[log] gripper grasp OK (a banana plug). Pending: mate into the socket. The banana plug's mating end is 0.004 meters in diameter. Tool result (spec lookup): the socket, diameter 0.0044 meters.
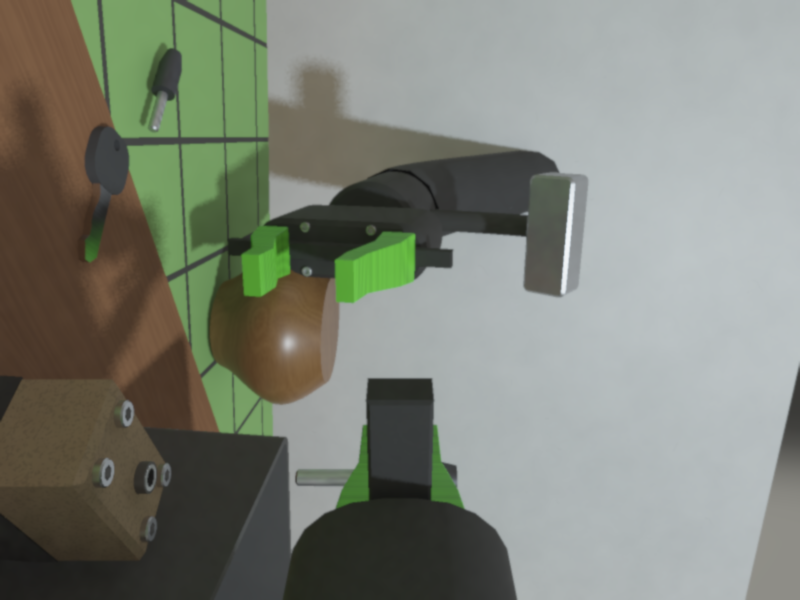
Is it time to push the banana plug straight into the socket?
Yes. It's lined up and straight, so guide it straight in.
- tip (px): [296, 477]
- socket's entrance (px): [150, 477]
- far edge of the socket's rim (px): [154, 477]
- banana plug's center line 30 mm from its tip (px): [420, 477]
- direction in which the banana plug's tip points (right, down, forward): [-1.00, 0.00, 0.00]
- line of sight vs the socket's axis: 68°
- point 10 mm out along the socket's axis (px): [192, 477]
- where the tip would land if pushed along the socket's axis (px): [150, 477]
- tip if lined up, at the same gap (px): [296, 477]
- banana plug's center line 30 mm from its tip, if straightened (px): [420, 477]
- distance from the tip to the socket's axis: 0.0000 m
